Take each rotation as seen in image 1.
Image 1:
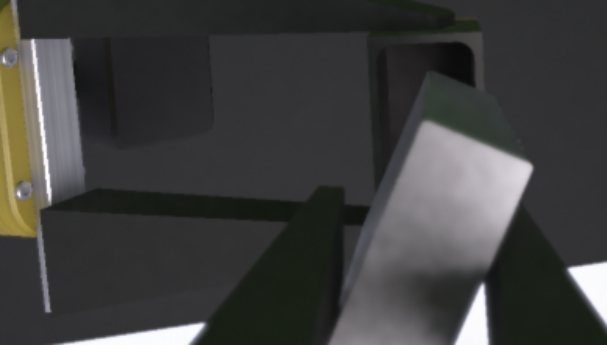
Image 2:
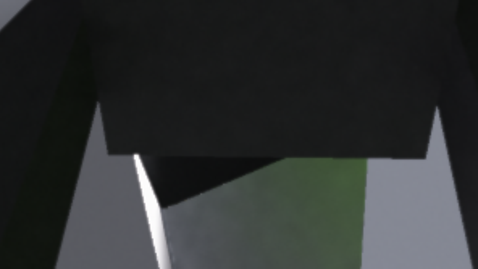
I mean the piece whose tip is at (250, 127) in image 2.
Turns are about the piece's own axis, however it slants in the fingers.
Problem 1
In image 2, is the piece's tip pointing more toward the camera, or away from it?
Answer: Toward
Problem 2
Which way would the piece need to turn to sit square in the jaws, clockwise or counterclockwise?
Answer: Counterclockwise
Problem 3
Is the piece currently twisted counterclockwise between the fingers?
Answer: No
